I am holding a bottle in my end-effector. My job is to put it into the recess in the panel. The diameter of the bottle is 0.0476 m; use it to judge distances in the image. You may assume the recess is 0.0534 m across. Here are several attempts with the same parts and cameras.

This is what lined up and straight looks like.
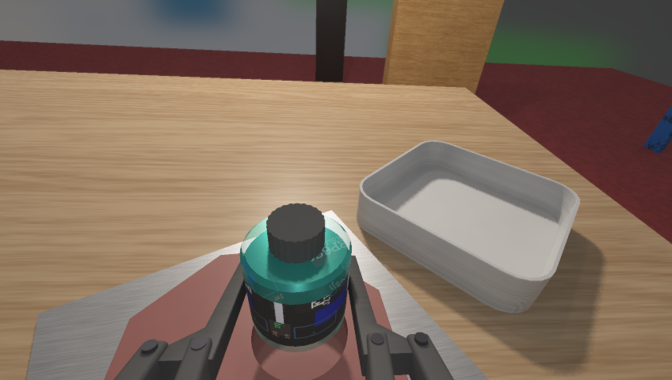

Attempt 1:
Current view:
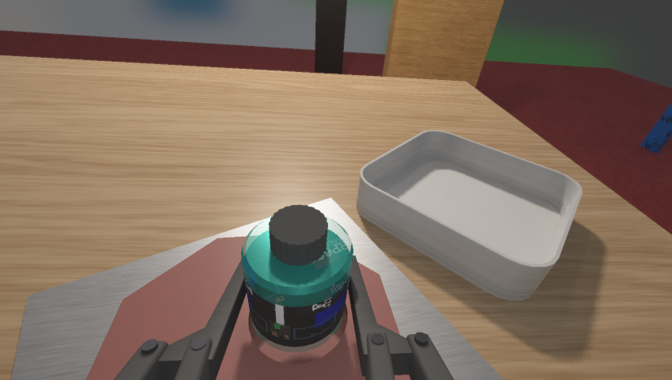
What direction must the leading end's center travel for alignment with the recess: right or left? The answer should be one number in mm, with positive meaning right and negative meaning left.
0

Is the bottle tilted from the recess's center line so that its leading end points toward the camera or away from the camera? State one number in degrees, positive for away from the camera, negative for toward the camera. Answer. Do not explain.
1

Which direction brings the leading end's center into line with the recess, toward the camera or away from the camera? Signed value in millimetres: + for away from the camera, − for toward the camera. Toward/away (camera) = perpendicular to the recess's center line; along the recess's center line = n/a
3

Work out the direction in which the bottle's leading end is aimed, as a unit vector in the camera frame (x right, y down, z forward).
[-0.08, 0.80, 0.59]

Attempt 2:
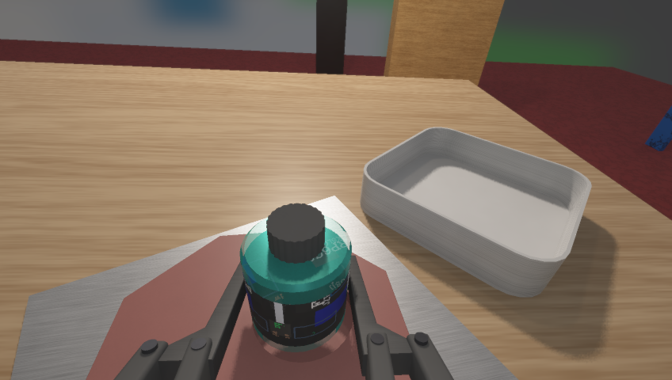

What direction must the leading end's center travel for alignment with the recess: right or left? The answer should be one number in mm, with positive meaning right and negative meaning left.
2

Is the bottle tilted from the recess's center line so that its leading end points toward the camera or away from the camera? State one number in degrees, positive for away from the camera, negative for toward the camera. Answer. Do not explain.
0

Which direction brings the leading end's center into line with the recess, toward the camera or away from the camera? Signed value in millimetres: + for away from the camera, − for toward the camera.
1

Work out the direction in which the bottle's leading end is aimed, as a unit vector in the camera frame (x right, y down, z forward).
[-0.05, 0.81, 0.58]

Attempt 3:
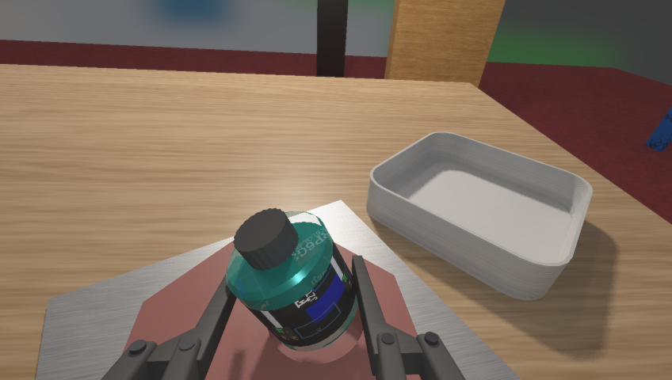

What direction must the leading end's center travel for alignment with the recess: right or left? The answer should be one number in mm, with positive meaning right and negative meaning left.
0

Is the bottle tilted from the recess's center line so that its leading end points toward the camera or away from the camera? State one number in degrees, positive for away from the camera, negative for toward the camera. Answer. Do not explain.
1

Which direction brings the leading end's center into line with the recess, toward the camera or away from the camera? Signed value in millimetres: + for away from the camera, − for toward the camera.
3

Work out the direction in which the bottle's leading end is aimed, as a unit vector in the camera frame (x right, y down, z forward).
[0.35, 0.74, 0.57]

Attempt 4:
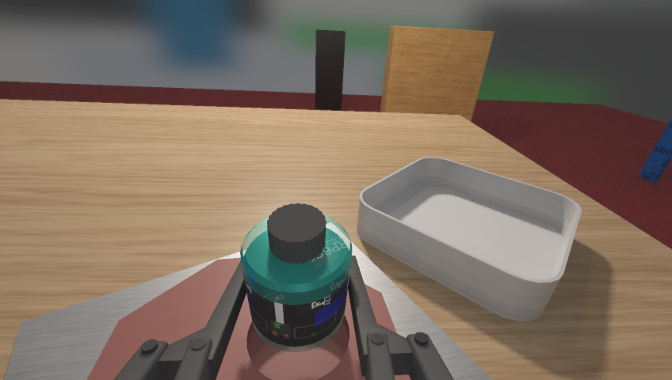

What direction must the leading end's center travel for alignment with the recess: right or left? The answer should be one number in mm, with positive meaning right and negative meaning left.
0

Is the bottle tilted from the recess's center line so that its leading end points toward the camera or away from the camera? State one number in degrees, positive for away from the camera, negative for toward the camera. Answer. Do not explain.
7

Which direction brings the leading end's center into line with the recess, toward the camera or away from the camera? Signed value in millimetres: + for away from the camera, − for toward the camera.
-4

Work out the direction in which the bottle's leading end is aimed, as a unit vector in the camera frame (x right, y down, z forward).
[-0.06, 0.81, 0.58]

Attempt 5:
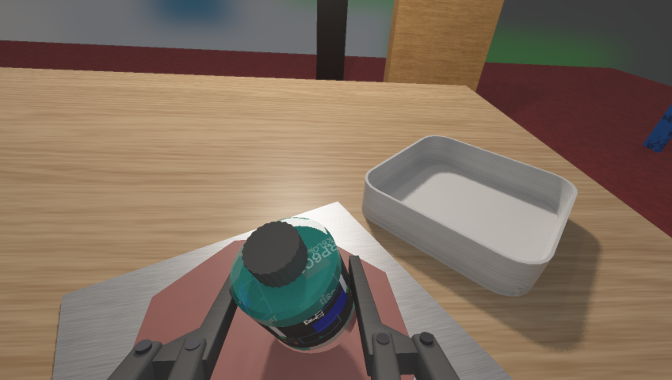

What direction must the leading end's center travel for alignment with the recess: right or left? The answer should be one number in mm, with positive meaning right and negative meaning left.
0

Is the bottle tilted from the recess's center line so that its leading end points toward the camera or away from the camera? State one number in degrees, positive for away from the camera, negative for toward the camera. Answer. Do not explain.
12

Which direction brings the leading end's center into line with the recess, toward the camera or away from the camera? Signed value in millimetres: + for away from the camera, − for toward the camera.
9

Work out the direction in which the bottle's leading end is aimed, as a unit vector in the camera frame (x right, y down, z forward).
[0.21, 0.65, 0.73]

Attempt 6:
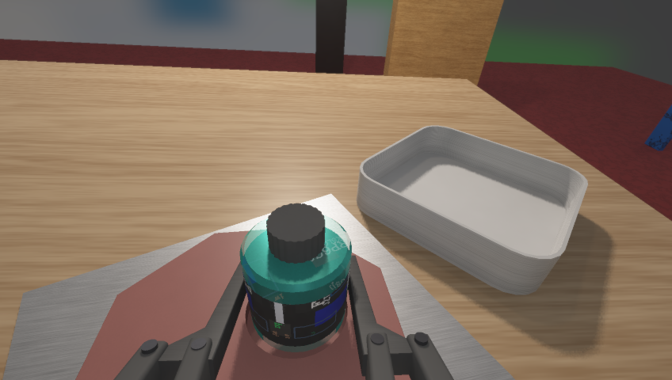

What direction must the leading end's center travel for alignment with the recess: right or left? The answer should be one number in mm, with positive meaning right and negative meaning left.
-1

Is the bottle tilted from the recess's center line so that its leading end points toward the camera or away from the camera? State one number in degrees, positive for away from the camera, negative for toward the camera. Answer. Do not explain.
0

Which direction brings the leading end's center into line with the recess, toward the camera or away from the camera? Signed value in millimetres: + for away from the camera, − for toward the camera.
2

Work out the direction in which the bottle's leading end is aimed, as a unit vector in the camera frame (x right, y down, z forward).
[-0.05, 0.82, 0.58]

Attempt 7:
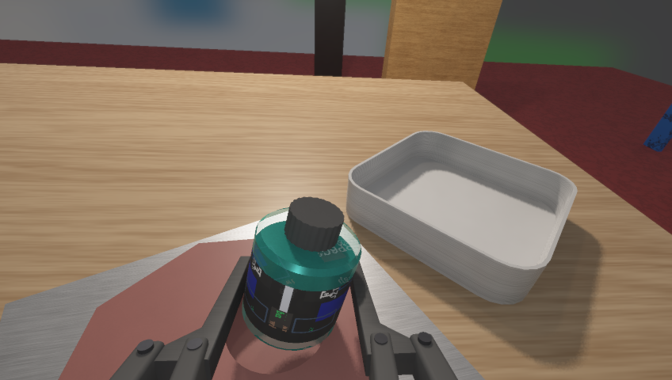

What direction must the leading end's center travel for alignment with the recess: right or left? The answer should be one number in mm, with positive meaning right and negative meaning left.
-7

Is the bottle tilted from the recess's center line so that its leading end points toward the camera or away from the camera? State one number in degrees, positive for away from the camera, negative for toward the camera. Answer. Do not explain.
-6

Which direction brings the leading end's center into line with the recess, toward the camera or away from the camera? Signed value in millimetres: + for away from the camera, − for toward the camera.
2

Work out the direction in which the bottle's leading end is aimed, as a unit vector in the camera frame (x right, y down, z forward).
[-0.26, 0.86, 0.43]
